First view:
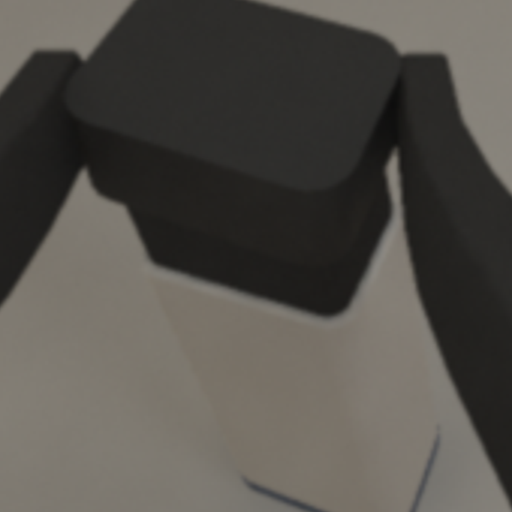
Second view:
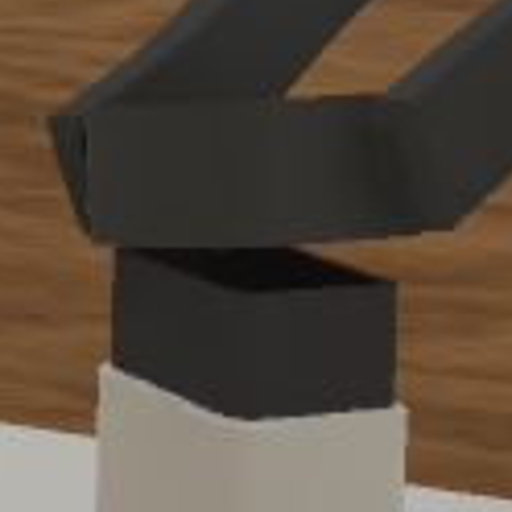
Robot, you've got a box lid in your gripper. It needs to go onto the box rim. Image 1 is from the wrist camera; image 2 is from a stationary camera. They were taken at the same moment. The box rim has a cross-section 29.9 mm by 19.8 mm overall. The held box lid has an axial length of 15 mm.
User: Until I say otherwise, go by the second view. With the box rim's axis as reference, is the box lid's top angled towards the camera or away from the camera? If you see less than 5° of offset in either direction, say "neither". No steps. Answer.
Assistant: Away

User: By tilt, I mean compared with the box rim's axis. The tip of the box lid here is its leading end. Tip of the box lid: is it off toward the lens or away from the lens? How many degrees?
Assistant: Toward the lens, 7.5°

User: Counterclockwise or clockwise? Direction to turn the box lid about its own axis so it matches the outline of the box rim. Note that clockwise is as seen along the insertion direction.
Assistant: Clockwise

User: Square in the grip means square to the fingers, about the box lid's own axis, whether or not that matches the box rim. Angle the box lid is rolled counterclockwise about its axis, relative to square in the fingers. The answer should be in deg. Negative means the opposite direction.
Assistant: -20.7

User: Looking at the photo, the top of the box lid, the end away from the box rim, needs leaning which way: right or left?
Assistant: right

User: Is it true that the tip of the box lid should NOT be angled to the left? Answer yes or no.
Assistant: no
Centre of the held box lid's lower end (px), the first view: [245, 154]
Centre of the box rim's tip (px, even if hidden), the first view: [252, 170]
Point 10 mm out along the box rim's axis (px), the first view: [235, 115]
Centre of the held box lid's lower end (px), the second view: [254, 239]
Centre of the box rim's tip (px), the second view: [252, 265]
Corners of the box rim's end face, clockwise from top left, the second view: [103, 246], [262, 236], [408, 285], [240, 297]
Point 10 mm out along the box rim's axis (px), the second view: [254, 170]
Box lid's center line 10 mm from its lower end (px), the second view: [248, 143]
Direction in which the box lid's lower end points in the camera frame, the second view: [0.05, 0.99, -0.13]
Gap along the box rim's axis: 3 mm
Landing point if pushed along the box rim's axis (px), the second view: [253, 266]
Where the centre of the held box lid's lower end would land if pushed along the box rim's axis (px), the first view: [249, 169]
